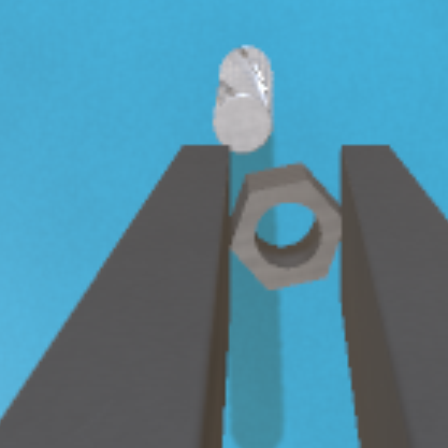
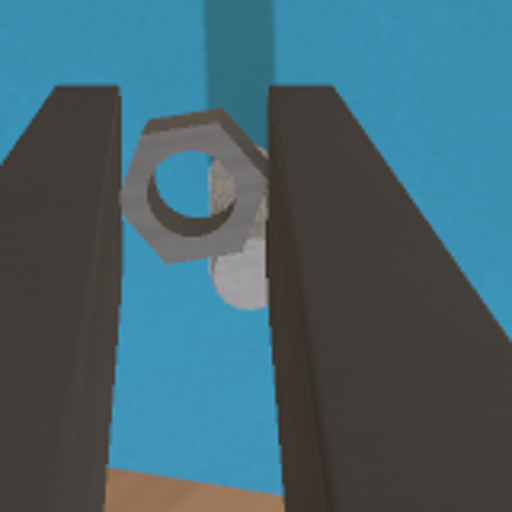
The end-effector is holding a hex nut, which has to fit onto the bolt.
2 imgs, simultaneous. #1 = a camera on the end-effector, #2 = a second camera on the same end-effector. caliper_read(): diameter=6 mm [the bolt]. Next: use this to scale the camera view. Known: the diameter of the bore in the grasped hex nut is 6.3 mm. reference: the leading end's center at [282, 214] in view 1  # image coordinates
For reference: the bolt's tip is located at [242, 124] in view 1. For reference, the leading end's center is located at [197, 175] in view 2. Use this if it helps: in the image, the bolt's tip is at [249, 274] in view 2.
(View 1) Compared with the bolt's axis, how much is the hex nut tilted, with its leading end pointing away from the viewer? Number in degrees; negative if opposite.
-4
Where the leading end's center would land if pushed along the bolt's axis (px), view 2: [197, 168]
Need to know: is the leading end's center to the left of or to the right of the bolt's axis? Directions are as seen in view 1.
Right
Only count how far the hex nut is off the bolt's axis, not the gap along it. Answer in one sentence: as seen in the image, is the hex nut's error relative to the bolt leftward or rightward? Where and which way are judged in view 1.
Its error is rightward.
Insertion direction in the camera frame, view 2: [0.00, -0.27, 0.96]
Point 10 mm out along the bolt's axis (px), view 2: [253, 325]
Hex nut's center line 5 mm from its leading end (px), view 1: [288, 235]
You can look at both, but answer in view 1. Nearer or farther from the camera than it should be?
farther
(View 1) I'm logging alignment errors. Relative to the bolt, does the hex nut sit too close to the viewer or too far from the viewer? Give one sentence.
It sits too far from the viewer.
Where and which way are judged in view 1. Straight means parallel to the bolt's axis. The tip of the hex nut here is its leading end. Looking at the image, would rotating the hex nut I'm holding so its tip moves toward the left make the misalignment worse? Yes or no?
Yes
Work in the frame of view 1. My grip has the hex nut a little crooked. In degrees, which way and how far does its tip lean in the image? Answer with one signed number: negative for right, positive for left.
5°
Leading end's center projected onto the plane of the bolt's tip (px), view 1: [282, 208]
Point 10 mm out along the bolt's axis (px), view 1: [241, 152]
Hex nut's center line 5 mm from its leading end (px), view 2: [191, 193]
